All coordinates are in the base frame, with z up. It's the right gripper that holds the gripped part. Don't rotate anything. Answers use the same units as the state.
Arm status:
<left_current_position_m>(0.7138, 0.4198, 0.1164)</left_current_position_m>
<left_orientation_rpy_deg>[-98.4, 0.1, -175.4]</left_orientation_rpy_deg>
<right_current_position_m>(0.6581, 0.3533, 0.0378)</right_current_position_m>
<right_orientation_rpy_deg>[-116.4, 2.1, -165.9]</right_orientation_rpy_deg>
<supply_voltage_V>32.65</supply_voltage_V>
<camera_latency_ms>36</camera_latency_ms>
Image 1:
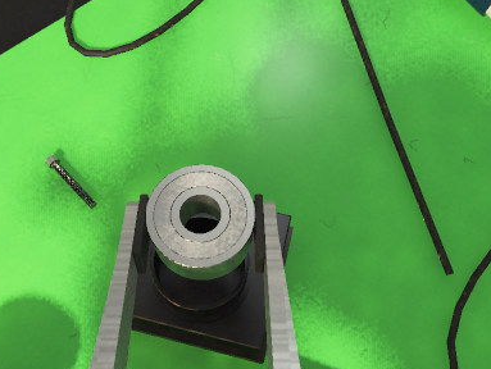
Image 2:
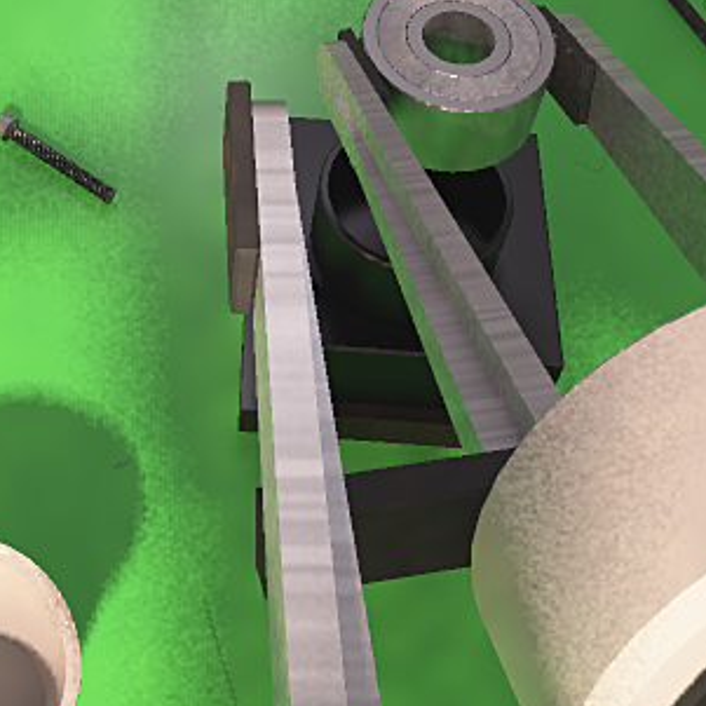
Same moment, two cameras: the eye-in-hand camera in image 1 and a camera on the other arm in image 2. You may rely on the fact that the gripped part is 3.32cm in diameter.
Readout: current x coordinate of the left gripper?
0.7138 m
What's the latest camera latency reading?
36 ms
